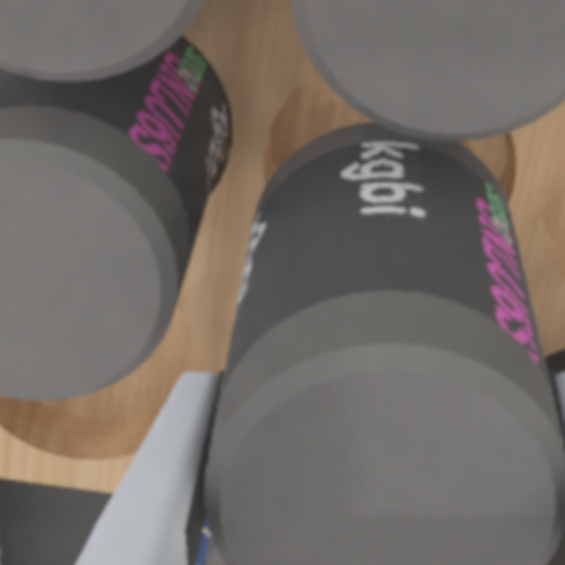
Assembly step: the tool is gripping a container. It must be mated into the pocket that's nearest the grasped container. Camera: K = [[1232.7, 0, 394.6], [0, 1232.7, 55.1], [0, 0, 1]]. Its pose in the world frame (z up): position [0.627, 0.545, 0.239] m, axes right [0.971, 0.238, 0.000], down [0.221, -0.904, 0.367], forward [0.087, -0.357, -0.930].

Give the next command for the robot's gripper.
It's lined up and straight, so slide it straight in.

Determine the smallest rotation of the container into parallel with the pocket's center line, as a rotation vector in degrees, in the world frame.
[1, -1, 0]

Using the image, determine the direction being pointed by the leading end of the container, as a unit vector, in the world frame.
[-0.01, -0.02, -1.00]

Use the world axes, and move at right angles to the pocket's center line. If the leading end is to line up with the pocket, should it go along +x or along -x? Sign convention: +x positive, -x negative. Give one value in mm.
+1
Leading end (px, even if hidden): [382, 235]
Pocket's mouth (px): [390, 169]
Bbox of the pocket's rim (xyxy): [263, 52, 516, 278]
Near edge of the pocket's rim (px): [391, 52]
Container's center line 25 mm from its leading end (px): [384, 322]
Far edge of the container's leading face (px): [381, 335]
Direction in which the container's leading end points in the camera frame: [-0.02, -0.35, 0.94]
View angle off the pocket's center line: 27 degrees
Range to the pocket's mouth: 21.6 cm

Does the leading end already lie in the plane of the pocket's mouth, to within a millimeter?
No
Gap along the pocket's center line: 22 mm
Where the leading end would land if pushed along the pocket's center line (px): [384, 171]
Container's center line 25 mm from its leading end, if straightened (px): [381, 325]
